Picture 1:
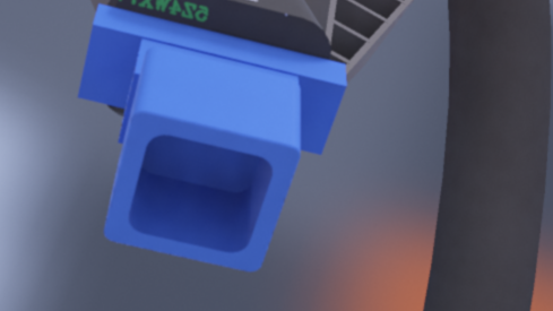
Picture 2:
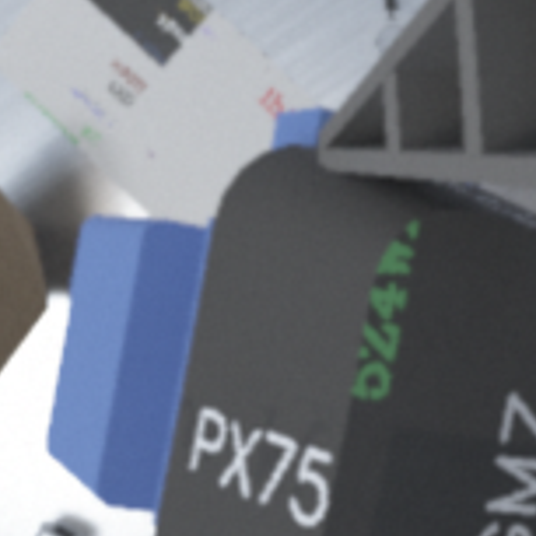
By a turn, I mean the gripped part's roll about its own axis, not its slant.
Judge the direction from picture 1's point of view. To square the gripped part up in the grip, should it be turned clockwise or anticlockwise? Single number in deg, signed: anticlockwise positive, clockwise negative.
-16
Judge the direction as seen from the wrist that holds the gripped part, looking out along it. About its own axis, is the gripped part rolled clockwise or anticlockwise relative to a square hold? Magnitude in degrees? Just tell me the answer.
Clockwise, 16°
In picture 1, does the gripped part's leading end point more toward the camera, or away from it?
Toward
